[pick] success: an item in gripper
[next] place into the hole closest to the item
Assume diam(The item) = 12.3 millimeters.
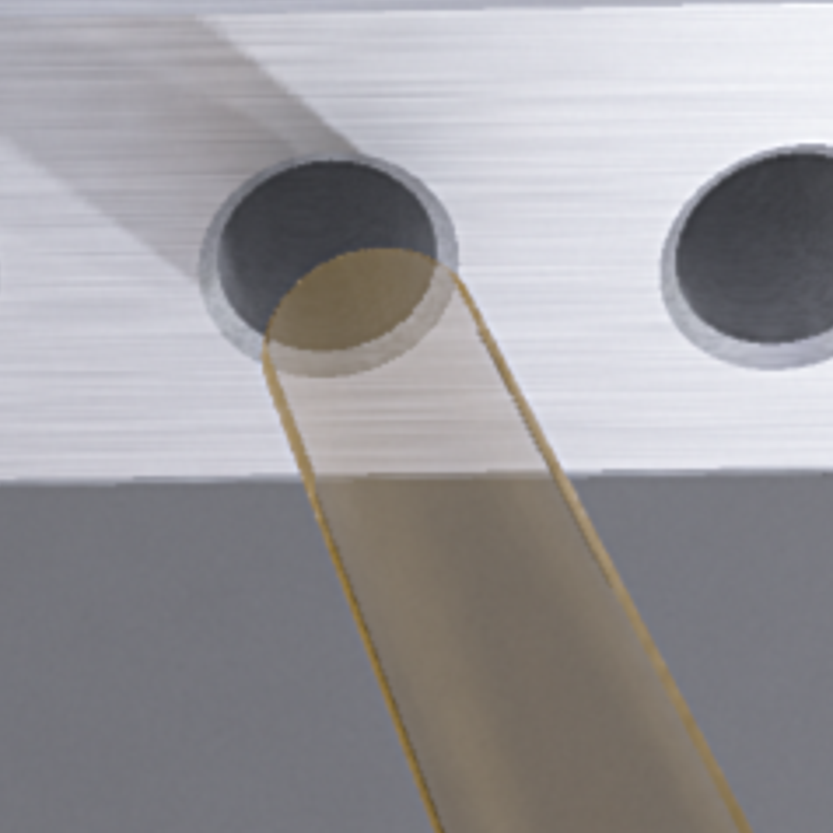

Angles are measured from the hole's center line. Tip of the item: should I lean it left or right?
Right.

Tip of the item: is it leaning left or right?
Left.

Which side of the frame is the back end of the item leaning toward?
Right

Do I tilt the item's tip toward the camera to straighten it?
No.

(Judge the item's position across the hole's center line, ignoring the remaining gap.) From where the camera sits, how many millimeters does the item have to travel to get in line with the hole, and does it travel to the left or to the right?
1 mm, to the left

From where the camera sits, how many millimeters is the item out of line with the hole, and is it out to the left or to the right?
1 mm, to the right

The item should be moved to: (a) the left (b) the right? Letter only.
a
